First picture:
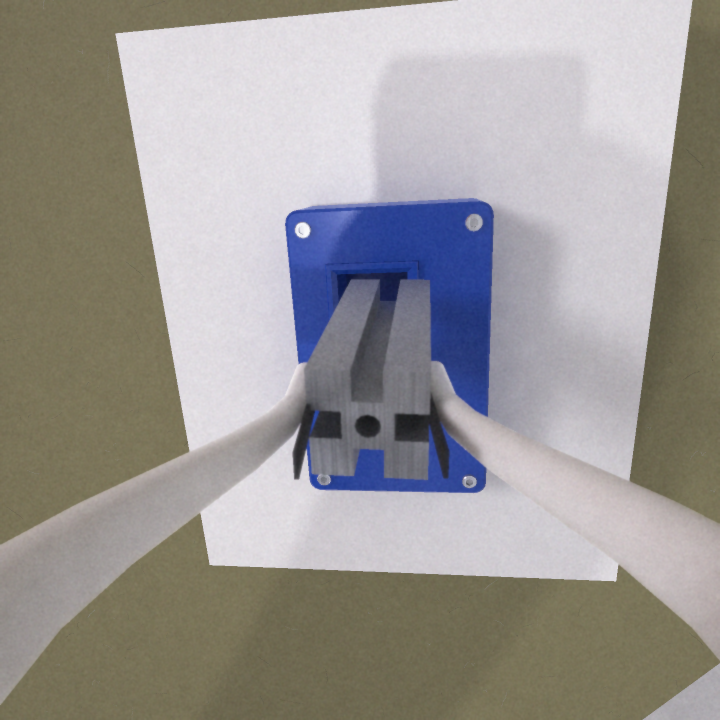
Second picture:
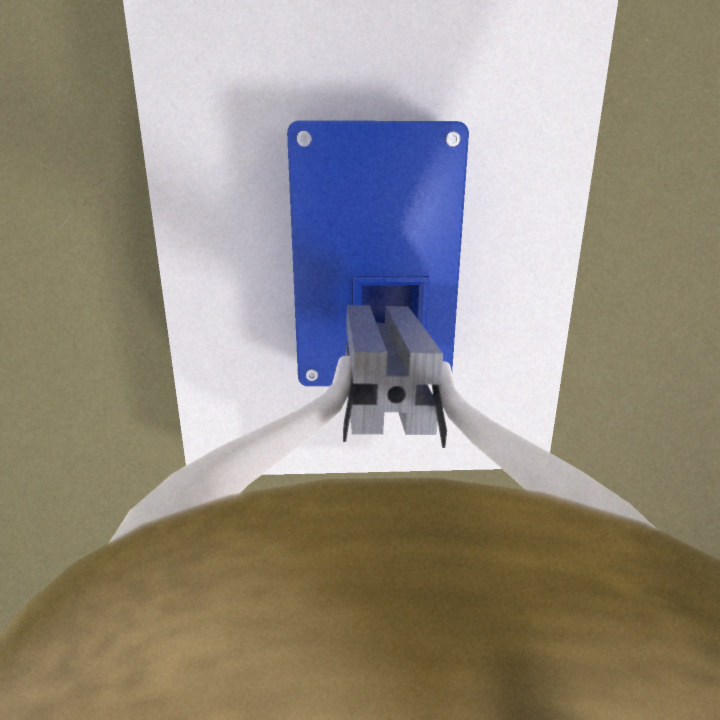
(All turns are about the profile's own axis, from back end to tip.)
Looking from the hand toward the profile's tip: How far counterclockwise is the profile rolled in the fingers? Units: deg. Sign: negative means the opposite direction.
0
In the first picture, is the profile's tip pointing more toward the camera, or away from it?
Away
